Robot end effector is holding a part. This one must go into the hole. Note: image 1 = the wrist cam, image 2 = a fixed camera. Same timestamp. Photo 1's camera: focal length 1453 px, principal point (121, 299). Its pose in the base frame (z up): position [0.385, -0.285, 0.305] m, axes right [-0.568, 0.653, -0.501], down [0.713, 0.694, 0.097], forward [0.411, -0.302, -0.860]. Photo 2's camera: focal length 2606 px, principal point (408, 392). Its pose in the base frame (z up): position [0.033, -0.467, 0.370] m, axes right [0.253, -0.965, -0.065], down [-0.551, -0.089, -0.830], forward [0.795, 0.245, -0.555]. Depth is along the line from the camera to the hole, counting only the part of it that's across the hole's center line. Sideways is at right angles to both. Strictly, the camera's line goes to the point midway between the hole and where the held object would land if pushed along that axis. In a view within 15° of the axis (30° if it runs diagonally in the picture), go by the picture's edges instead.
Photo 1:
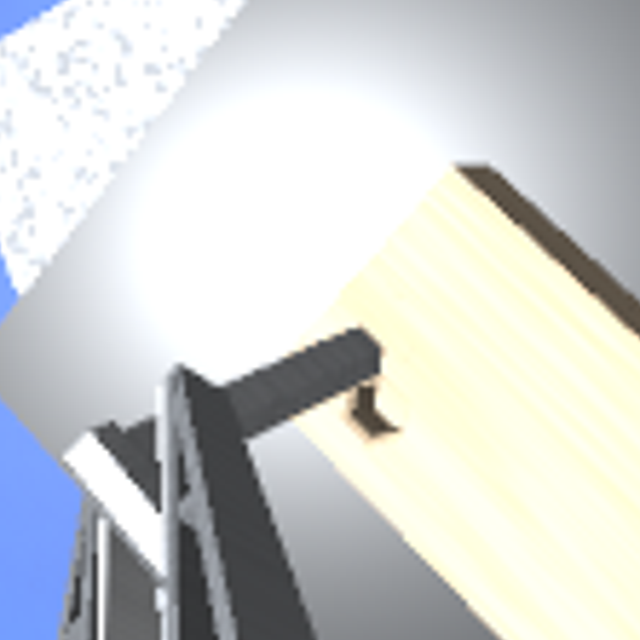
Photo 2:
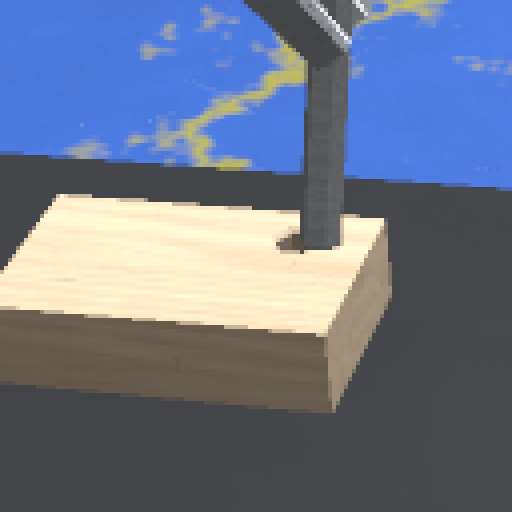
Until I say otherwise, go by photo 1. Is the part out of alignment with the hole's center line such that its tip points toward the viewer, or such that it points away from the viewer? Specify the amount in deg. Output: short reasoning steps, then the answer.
If it were straight, the part would be seen about 22° from end-on
It's seen about 37° from end-on
Its tail end leans 37 - 22 = 15° away from the viewer, so its tip points toward the viewer
So: toward, 15°
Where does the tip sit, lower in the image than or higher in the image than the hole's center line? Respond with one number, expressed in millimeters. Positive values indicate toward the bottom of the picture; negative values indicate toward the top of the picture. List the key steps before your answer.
Tip at (361, 352), hole at (376, 410)
Gap along the axis ≈ 2.7 mm
Pushed straight in, it lands at (367, 350)
Its miss has a component of 59.3 px toward the top of the picture
Scale that way ≈ 6.88 px/mm
Offset = 59.3 / 6.88 = 8.6 mm
So: -8.6
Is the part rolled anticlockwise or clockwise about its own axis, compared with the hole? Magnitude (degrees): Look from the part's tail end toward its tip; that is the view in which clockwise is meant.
0°
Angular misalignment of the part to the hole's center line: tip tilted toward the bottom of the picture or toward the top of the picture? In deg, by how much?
up, 3°
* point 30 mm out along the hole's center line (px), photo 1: (295, 448)
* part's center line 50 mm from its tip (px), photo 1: (134, 460)
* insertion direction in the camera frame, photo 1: [0.50, -0.10, 0.86]
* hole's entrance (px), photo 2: (296, 240)
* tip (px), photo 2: (320, 245)
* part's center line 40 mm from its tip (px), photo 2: (328, 49)
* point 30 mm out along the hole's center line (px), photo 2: (282, 108)
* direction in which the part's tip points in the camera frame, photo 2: [-0.05, 0.94, 0.35]
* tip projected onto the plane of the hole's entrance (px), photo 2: (321, 256)
